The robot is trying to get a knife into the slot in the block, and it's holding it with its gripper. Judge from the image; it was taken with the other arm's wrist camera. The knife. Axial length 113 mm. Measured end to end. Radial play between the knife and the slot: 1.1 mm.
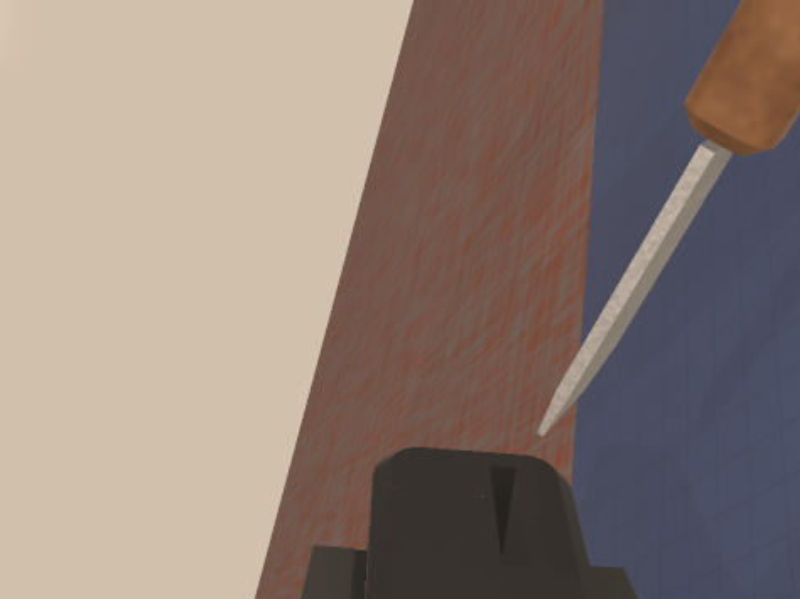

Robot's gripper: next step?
Tilt the knife's back end 17° to the left, pivoting on its tip. Twist it 30° anticlockwise, as seen from its back end. Shift the knife 0.44 cm to the left and 0.51 cm nearer to the camera. Then slide it straight in.
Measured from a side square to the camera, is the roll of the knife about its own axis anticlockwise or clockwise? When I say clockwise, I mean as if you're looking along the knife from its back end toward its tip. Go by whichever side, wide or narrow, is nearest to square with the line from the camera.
Clockwise
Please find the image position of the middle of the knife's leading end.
[561, 411]
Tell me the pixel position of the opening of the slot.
[509, 513]
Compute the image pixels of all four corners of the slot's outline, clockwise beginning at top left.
[489, 465], [516, 467], [532, 567], [502, 565]
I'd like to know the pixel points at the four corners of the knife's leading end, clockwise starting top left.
[577, 388], [583, 391], [542, 436], [537, 432]
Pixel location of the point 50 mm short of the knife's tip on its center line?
[761, 76]
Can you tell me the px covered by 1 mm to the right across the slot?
7.5
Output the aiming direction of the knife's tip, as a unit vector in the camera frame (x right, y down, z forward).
[-0.36, 0.80, 0.47]
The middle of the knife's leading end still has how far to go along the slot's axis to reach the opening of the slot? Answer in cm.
1.43 cm
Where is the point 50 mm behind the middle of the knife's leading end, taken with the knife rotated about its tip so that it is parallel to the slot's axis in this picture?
[629, 37]
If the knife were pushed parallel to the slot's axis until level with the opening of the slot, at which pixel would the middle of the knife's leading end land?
[545, 497]
